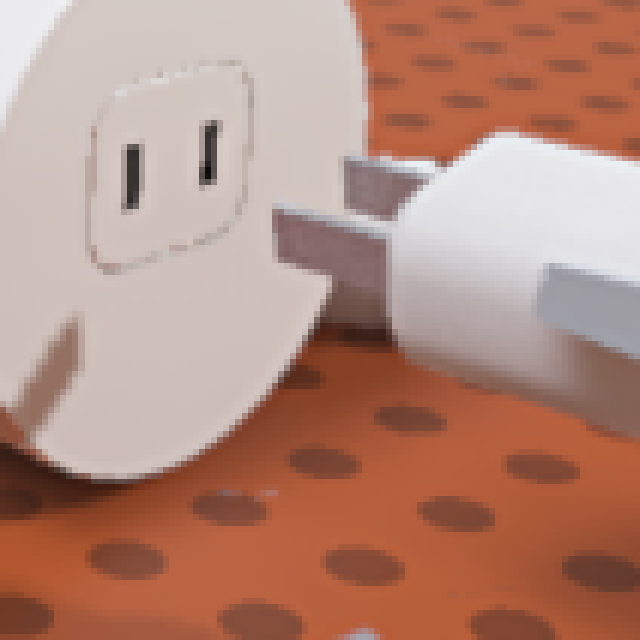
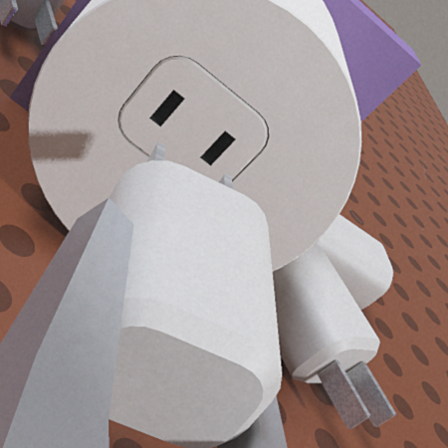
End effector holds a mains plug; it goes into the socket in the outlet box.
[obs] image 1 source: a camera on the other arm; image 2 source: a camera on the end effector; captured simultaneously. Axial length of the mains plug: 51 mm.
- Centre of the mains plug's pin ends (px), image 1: [310, 204]
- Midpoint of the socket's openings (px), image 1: [171, 165]
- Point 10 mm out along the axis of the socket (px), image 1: [243, 187]
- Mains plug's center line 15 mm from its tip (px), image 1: [438, 241]
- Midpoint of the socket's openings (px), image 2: [192, 128]
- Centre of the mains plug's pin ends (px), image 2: [186, 172]
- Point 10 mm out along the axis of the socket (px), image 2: [187, 150]
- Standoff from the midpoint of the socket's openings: 18.2 mm
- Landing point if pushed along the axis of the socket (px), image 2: [195, 130]
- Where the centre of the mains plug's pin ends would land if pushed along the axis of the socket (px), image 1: [175, 162]
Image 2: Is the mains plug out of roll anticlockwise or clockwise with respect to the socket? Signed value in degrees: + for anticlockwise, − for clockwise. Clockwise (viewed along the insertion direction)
11
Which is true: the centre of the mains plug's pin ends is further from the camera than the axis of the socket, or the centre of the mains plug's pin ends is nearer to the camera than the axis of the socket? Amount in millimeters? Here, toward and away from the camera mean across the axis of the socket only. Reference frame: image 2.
Further, 0.2 mm
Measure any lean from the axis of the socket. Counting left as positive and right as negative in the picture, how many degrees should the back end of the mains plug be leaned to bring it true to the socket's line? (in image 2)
3°
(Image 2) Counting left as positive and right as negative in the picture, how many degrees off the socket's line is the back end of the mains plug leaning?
-3°
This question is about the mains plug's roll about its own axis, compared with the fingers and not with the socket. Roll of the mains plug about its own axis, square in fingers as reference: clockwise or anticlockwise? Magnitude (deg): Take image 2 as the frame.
Anticlockwise, 25°
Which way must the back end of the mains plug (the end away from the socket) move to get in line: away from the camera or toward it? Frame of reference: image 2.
Toward it
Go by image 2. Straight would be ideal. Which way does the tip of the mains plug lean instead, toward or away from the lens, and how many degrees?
Toward the lens, 2°
